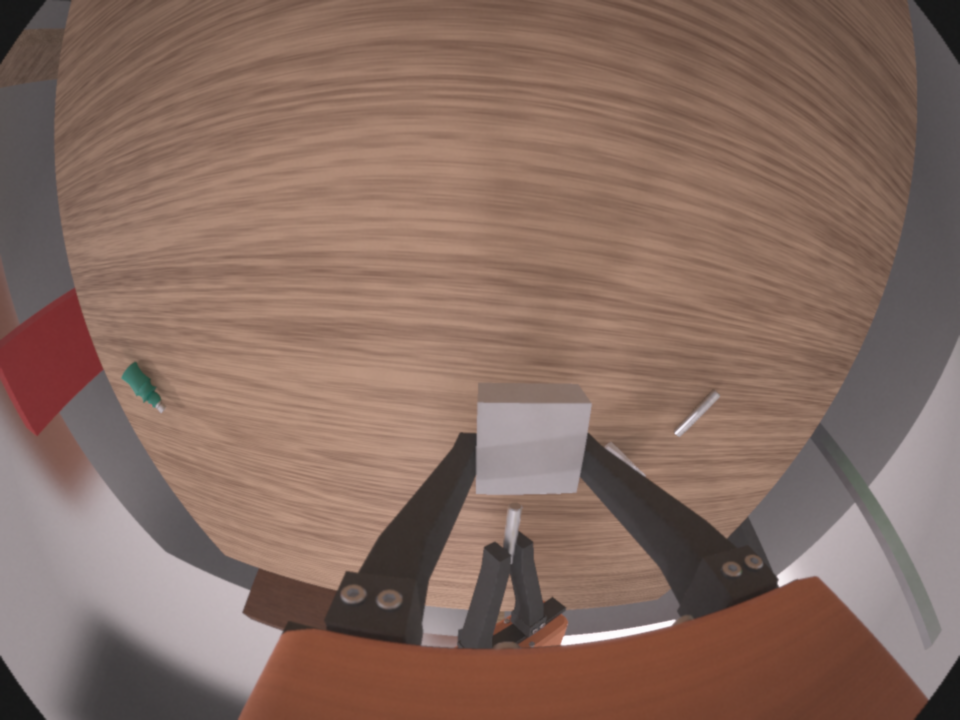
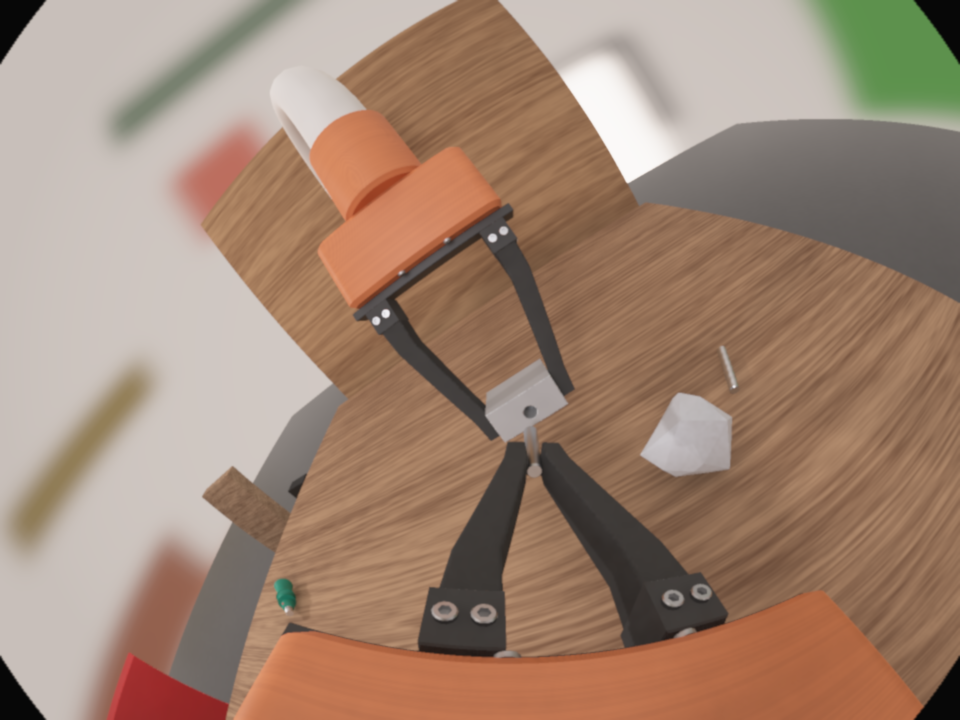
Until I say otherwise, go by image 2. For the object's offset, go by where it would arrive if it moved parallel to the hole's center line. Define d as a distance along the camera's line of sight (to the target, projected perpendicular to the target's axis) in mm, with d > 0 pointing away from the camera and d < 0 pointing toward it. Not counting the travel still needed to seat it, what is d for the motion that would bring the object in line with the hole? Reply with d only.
-3.3
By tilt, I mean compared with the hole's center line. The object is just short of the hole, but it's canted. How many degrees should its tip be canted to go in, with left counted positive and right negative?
+3°
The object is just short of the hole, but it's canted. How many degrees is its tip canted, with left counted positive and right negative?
-3°
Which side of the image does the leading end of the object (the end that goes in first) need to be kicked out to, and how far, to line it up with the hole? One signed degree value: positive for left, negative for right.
3°
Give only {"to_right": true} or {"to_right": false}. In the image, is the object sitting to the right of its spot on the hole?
{"to_right": false}
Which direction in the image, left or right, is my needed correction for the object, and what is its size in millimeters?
Right, 2.8 mm
